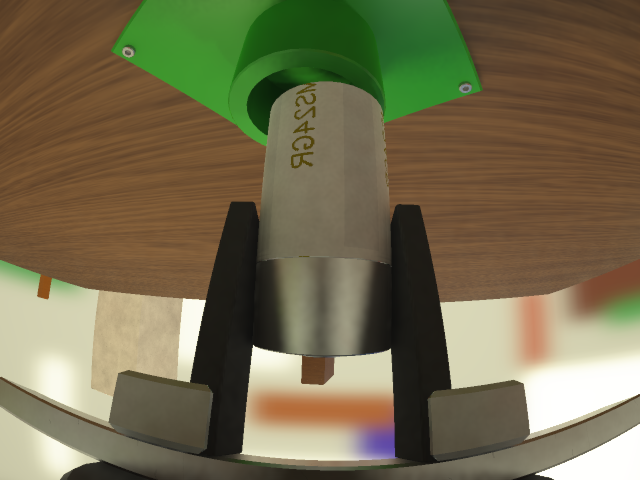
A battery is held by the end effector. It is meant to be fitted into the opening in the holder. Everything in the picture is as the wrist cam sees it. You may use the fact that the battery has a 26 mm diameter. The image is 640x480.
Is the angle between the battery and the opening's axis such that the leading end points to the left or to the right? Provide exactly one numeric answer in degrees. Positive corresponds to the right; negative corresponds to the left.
0
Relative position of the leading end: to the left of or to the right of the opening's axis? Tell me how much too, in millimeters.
Right, 5 mm
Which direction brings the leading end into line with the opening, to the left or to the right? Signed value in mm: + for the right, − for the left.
-5
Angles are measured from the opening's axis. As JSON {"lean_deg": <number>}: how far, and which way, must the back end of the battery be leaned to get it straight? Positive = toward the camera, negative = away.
{"lean_deg": 5}
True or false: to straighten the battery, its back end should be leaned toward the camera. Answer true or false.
true
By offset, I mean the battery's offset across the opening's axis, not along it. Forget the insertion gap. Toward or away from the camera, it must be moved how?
Away from the camera
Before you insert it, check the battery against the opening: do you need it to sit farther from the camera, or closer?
Farther
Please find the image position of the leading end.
x=326, y=117
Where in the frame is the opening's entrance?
x=306, y=112
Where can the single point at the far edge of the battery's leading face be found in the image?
x=324, y=145
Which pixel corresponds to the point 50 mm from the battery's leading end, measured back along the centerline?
x=321, y=347
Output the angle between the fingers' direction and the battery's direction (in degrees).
23 degrees
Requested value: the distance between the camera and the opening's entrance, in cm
7.6 cm
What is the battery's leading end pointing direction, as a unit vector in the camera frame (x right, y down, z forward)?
[0.03, -0.97, 0.24]
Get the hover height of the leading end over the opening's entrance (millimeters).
3 mm
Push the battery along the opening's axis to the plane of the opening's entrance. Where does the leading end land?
x=326, y=109
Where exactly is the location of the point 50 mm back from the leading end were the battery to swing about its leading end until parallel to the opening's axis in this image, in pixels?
x=321, y=349
